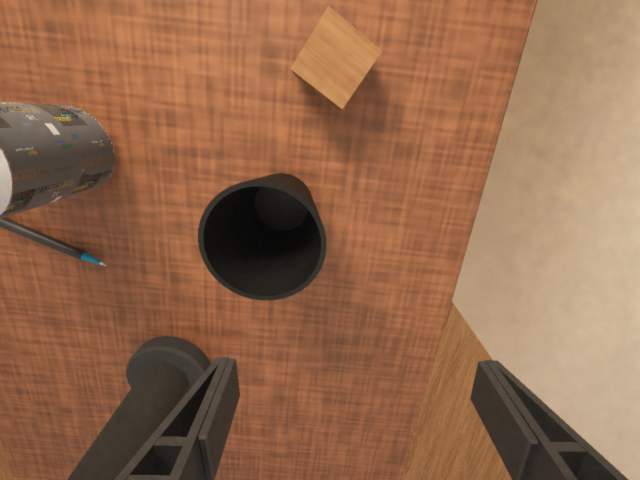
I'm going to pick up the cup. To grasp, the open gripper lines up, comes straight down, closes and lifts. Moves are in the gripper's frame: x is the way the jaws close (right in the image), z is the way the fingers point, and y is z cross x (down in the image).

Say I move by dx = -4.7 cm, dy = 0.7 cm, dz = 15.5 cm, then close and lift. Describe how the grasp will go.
A finger hits the cup on the way in.

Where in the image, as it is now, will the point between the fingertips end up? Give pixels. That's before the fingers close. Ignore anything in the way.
(275, 231)

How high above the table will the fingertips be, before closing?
6.6 cm

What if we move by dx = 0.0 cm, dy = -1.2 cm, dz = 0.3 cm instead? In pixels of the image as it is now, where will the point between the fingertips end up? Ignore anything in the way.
(356, 338)

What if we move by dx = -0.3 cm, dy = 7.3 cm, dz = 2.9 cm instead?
(337, 454)

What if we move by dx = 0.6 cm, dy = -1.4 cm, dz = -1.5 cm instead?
(387, 379)

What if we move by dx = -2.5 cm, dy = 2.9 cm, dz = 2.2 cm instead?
(285, 393)

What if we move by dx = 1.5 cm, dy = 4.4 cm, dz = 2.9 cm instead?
(380, 408)

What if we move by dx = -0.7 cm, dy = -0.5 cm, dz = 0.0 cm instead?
(331, 365)

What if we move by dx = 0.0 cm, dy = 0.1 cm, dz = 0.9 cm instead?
(352, 360)
